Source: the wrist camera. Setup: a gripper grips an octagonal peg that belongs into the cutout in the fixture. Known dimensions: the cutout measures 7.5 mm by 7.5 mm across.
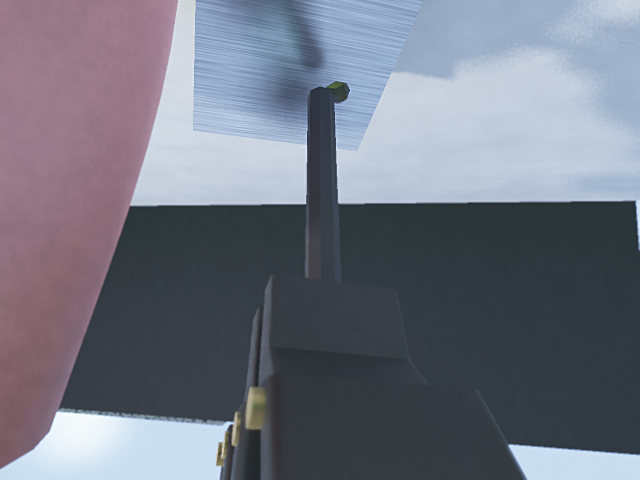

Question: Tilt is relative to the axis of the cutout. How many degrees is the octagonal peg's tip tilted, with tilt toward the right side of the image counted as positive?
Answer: 5°
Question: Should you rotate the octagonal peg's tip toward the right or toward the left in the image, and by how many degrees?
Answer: Toward the left, 5°
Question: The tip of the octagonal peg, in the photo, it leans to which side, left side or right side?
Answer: right
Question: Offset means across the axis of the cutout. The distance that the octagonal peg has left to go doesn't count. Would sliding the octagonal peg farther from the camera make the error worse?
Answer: No
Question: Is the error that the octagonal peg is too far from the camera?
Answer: No
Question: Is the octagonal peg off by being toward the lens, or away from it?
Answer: Toward the lens, 7 mm.
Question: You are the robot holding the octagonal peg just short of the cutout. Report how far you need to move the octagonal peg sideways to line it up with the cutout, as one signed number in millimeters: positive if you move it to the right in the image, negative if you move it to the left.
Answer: +5 mm
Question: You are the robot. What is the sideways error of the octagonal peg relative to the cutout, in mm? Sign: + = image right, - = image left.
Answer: -5 mm
